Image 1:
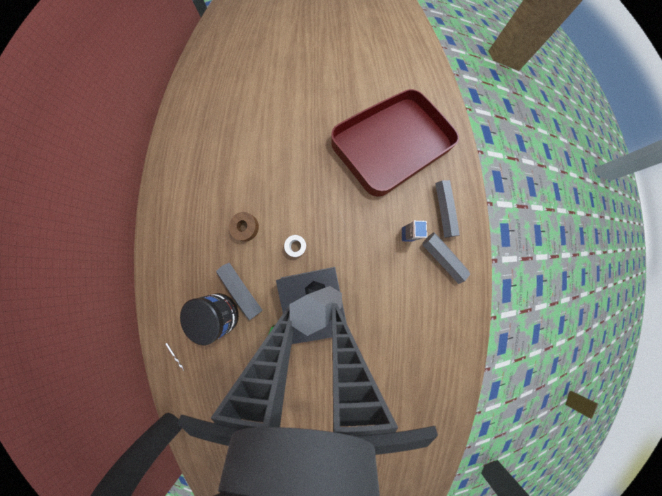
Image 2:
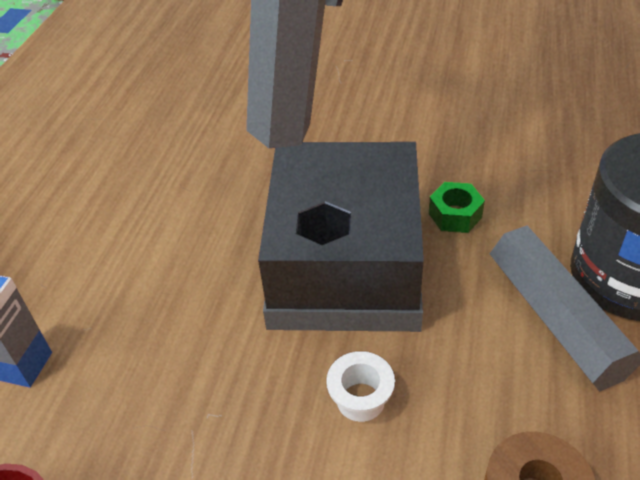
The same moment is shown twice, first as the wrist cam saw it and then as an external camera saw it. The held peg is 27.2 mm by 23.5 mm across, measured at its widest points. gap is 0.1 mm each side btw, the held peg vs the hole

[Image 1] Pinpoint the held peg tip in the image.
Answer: [329, 299]

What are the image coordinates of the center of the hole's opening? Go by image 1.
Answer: [315, 292]

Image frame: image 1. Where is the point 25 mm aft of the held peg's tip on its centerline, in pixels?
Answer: [324, 303]

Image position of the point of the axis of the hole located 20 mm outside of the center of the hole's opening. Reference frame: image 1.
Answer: [314, 294]

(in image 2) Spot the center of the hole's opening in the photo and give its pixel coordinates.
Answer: [323, 222]

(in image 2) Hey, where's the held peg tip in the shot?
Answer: [278, 127]

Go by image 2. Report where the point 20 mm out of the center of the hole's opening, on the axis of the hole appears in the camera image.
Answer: [321, 190]

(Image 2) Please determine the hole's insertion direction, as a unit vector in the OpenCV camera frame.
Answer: [0.04, 0.69, 0.72]

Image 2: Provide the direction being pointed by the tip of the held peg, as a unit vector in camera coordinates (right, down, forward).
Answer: [-0.11, 0.64, 0.76]

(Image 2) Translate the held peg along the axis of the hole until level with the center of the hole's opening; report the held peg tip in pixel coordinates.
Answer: [288, 215]

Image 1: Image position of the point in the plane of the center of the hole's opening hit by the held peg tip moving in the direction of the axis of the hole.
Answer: [330, 293]

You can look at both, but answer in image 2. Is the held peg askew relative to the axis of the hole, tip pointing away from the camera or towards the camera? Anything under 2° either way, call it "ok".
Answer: away

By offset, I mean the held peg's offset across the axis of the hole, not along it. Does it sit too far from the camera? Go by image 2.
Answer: Yes.

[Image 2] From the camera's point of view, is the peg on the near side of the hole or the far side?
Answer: The far side.

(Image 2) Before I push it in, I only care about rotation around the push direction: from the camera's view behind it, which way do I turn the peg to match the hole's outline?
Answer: Counterclockwise

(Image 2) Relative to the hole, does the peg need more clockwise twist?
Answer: No.

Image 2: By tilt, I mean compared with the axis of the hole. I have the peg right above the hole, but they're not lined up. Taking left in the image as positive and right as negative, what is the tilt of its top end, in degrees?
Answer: -8.6°
